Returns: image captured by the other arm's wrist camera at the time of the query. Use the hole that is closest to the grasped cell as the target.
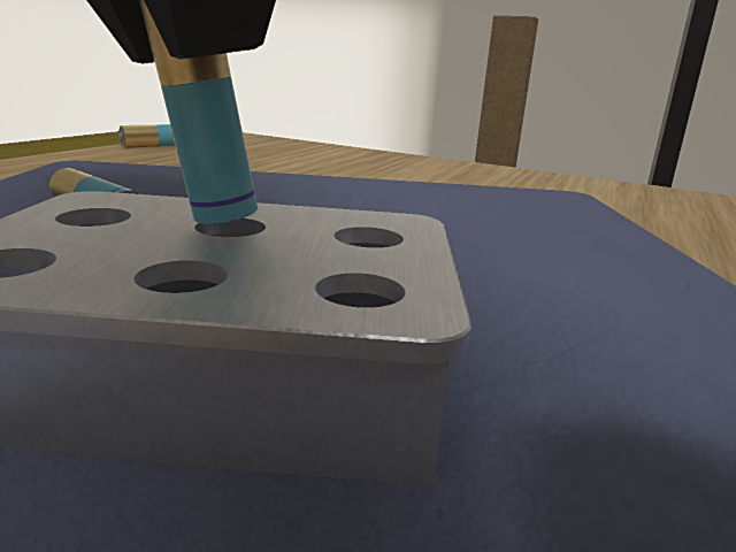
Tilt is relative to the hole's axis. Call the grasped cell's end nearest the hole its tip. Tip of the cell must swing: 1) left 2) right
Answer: 1
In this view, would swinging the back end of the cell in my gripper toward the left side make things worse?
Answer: Yes
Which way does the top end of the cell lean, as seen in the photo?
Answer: Left
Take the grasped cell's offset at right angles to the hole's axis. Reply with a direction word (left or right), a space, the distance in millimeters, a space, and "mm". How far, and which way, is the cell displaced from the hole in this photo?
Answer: left 0.9 mm
